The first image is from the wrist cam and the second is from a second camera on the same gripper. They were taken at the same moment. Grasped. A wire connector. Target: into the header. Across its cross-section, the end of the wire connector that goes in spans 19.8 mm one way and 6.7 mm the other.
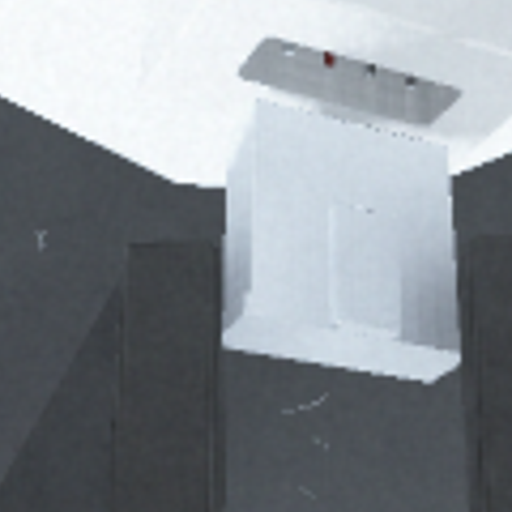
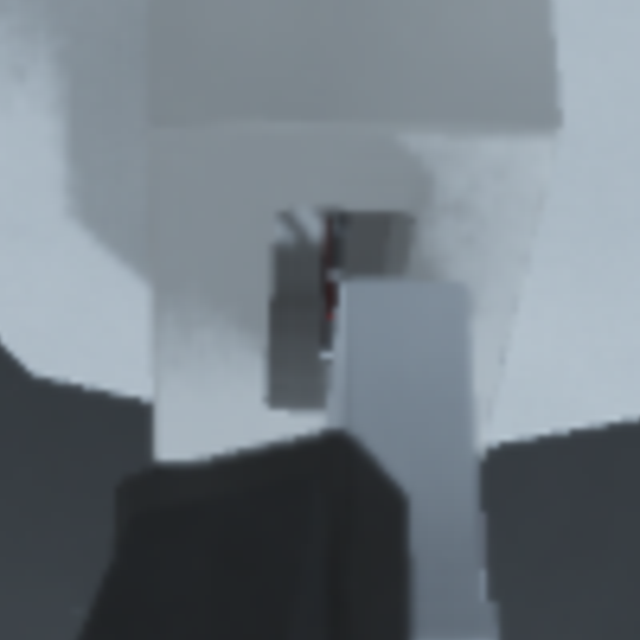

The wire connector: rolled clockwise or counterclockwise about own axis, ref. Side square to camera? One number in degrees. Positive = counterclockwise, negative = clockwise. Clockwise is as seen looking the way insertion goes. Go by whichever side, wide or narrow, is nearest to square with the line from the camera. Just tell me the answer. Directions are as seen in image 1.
-27.6

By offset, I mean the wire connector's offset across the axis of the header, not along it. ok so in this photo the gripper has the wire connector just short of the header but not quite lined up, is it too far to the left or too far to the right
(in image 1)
too far to the left

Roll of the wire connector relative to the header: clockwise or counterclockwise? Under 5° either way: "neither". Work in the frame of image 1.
neither

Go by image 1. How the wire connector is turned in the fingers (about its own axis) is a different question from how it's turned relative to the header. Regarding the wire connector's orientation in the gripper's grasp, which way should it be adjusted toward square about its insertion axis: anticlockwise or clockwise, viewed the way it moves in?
Anticlockwise

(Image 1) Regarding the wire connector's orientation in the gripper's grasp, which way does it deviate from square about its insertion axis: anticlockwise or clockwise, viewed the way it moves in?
Clockwise

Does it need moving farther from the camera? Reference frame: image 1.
No.
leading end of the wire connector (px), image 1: (339, 138)
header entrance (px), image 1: (350, 83)
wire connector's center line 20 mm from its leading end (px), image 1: (343, 341)
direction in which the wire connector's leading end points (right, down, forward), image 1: [0.00, -0.89, 0.46]
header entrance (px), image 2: (334, 318)
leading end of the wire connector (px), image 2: (389, 379)
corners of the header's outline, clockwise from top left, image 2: (275, 208), (416, 211), (384, 412), (263, 410)
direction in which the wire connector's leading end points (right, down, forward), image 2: [-0.01, -0.88, 0.48]
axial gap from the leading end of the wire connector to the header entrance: 4.1 mm
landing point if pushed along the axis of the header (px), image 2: (387, 316)
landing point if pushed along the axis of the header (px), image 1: (338, 100)
